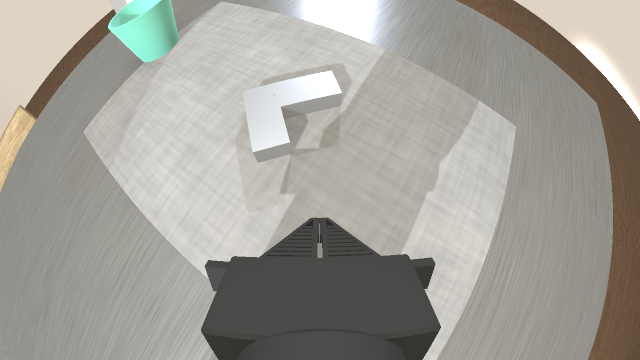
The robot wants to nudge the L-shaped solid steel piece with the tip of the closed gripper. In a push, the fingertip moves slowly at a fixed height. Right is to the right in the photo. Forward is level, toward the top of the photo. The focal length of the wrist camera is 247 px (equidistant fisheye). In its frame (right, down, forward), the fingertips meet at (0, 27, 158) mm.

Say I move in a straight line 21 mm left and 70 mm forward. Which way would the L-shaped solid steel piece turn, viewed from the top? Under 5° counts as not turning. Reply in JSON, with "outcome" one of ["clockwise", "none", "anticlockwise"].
{"outcome": "none"}

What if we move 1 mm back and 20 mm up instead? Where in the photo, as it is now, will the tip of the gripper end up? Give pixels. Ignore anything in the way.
(319, 216)

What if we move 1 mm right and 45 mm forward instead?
(321, 158)

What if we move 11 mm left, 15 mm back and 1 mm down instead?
(301, 245)

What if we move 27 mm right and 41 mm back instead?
(362, 285)
